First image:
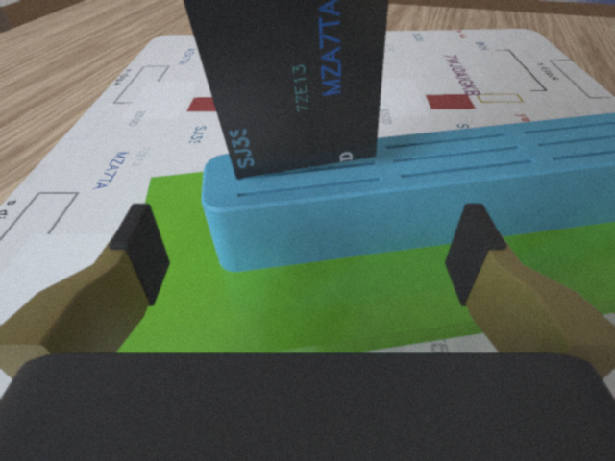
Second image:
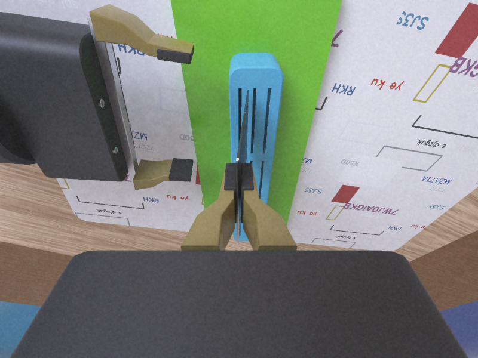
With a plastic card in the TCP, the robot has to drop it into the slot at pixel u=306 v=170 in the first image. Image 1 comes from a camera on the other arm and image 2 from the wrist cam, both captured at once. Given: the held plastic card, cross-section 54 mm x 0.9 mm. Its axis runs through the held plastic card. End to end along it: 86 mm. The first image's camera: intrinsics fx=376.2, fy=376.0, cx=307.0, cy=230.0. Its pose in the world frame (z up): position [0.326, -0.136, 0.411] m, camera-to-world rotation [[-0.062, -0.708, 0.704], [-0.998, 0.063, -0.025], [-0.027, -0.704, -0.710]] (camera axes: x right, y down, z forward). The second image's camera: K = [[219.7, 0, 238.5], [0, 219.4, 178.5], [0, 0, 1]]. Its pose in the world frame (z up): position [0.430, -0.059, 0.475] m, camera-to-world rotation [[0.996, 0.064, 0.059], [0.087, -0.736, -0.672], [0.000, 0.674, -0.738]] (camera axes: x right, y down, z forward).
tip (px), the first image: (306, 167)
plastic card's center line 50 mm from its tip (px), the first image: (292, 30)
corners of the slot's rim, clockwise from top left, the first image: (238, 176), (372, 161), (373, 164), (238, 179)
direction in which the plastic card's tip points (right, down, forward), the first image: [0.08, 0.64, 0.77]
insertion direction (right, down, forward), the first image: [0.03, 0.70, 0.71]
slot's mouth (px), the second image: (253, 124)
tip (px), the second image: (247, 126)
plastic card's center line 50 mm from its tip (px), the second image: (242, 165)
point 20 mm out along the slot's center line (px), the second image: (254, 138)
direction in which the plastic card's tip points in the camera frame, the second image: [0.08, -0.63, 0.78]
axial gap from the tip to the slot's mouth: 5.0 mm
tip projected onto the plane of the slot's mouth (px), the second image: (246, 123)
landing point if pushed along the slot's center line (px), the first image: (306, 178)
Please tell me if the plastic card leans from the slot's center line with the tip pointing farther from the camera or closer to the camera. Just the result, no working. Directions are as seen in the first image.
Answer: farther
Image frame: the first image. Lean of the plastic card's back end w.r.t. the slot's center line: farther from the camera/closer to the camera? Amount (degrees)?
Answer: closer, 5.0 deg
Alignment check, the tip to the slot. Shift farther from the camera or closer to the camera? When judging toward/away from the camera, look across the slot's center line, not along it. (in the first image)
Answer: farther
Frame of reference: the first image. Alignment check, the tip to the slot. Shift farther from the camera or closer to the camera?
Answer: farther
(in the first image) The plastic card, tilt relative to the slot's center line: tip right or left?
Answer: right
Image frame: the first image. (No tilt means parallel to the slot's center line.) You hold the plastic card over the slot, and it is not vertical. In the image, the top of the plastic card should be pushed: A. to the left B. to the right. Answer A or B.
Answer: B
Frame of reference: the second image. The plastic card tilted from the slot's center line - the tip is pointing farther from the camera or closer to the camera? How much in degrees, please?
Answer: farther, 4.0 deg
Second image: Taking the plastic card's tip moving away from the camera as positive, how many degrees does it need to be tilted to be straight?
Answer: -4.0°
